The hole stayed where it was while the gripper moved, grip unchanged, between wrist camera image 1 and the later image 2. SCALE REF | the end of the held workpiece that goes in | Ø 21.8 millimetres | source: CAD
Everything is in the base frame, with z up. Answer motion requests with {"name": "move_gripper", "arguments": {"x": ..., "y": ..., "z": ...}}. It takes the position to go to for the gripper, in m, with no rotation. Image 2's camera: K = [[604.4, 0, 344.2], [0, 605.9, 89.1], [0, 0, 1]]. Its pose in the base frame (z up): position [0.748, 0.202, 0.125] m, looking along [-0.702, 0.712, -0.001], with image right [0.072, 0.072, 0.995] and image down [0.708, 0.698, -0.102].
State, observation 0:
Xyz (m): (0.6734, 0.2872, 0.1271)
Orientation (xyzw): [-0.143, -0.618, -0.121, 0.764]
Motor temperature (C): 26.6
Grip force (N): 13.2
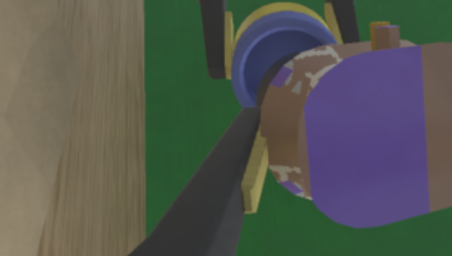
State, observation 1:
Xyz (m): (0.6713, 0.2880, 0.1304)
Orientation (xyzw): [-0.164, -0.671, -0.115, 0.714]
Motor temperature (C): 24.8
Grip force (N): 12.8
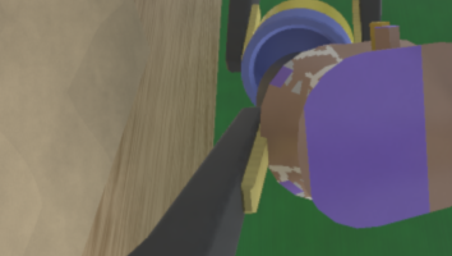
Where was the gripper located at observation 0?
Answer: (0.6734, 0.2872, 0.1271)
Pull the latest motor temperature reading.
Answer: 24.8 C
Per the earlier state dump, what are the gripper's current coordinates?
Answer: (0.6713, 0.2880, 0.1304)
